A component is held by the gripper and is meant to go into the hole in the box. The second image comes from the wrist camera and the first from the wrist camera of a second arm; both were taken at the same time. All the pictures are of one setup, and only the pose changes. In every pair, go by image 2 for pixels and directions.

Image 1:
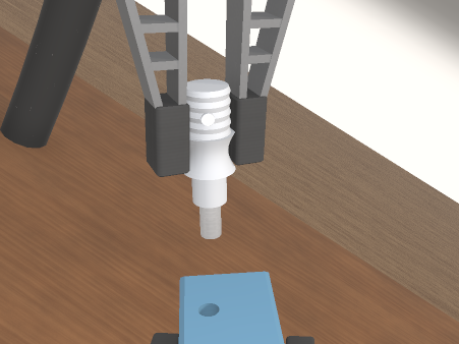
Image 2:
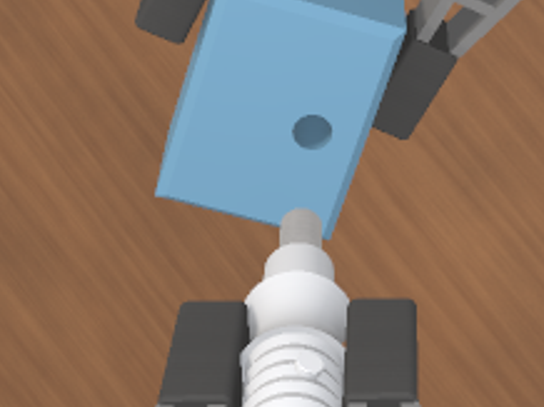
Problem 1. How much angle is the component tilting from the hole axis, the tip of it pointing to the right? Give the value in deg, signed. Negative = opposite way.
0.0
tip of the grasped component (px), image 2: (301, 225)

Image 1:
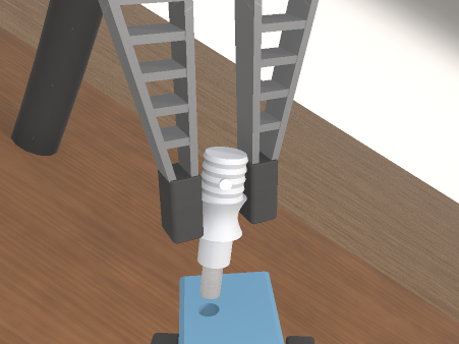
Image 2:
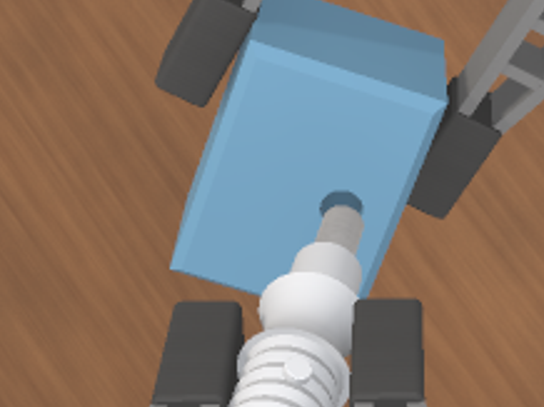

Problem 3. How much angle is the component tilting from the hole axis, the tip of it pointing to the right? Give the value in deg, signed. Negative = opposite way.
9.0
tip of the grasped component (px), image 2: (343, 222)

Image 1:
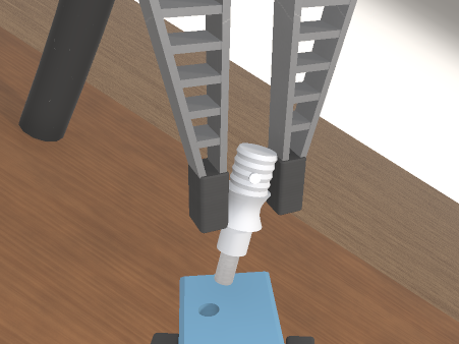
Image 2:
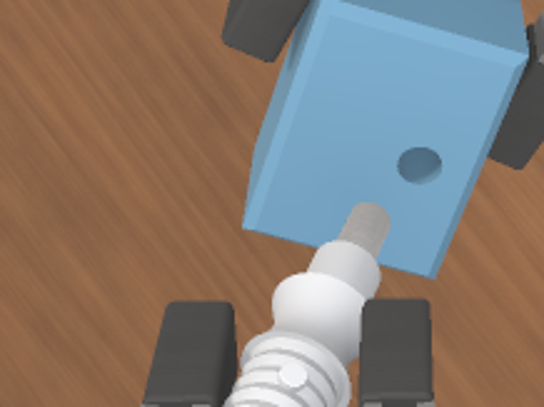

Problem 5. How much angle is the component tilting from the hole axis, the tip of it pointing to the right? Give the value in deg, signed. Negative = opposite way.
16.4
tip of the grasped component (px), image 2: (371, 218)
